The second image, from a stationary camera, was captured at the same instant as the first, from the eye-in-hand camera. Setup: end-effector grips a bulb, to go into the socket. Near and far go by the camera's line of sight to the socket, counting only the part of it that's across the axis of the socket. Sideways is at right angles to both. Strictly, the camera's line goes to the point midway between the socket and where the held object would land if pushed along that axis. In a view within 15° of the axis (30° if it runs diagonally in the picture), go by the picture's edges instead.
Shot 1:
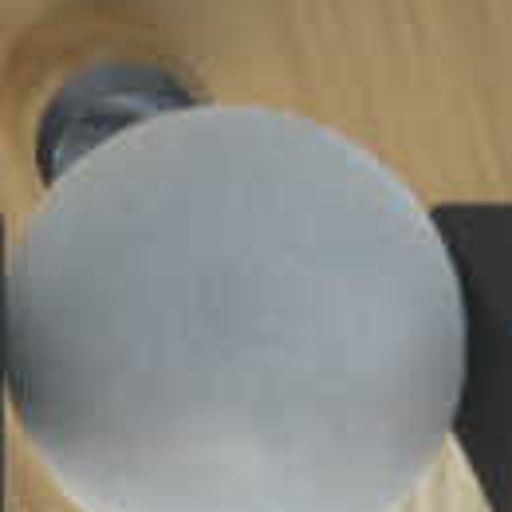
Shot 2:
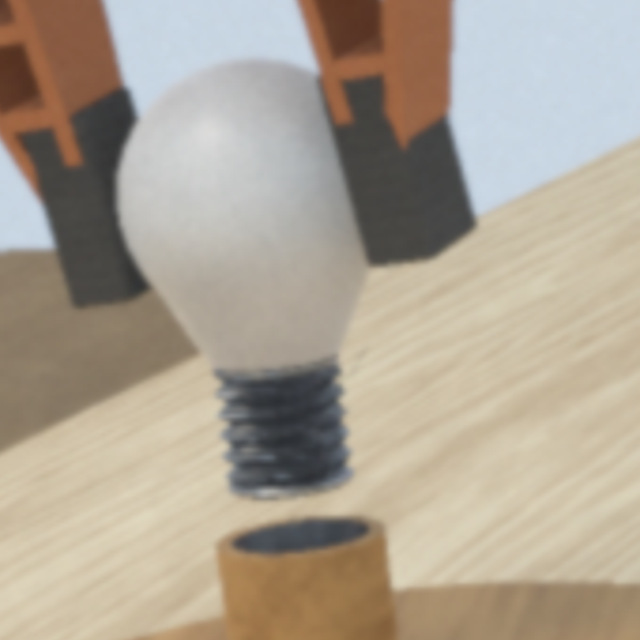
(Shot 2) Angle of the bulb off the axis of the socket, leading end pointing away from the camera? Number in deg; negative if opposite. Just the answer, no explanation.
0
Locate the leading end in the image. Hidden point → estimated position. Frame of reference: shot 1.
(129, 168)
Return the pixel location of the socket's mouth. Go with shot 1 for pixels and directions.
(119, 144)
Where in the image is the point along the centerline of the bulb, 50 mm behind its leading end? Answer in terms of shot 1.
(274, 413)
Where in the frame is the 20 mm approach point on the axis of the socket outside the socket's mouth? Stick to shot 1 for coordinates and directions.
(160, 212)
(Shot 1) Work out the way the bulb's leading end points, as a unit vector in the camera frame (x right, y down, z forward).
[-0.11, -0.30, 0.95]
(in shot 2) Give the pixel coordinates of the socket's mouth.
(300, 536)
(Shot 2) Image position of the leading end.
(291, 485)
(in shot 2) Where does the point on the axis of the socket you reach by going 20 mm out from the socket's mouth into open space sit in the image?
(282, 385)
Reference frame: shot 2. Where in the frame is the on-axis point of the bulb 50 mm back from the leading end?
(243, 98)
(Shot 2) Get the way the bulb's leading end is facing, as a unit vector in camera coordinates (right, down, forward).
[0.10, 0.95, 0.29]
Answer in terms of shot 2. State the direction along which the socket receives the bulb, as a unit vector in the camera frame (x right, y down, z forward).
[0.09, 0.95, 0.29]
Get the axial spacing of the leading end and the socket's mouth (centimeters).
0.68 cm
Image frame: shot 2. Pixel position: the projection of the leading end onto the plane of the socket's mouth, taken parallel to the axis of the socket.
(297, 537)
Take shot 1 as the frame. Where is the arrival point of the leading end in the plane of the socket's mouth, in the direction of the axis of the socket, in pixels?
(116, 147)
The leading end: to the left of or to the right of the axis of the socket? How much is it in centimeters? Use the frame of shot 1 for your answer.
Left, 0.04 cm
